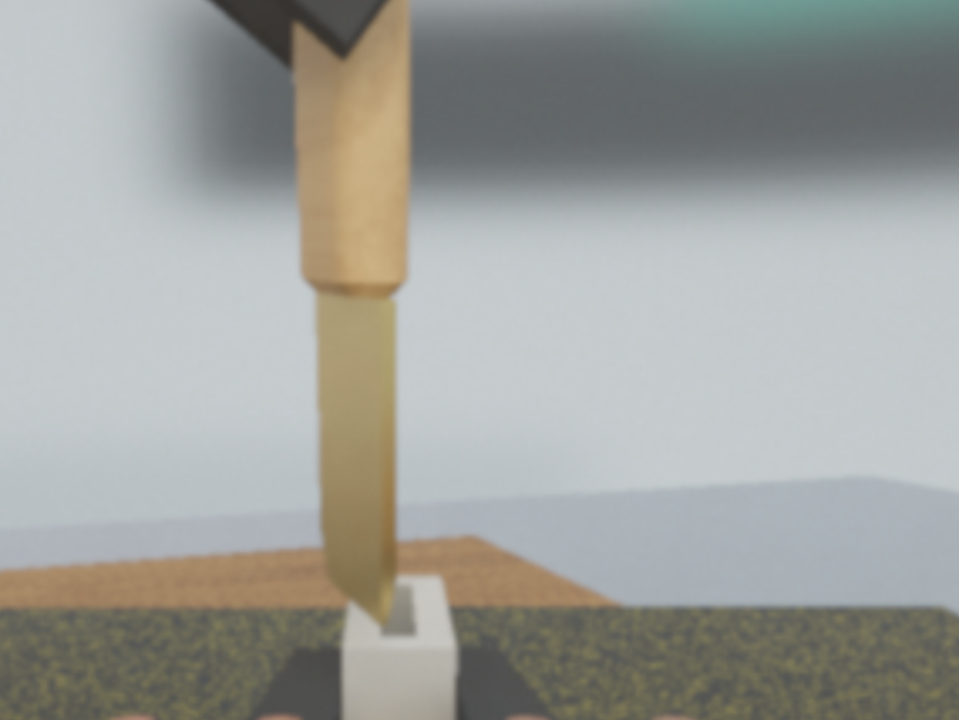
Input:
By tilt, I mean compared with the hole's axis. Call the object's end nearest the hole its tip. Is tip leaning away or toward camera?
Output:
away
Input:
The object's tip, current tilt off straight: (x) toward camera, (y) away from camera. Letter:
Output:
y
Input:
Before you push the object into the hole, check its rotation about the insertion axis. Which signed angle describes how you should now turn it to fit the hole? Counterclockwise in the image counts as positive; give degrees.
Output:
-22°
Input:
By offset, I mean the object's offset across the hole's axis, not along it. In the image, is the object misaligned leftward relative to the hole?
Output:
Yes
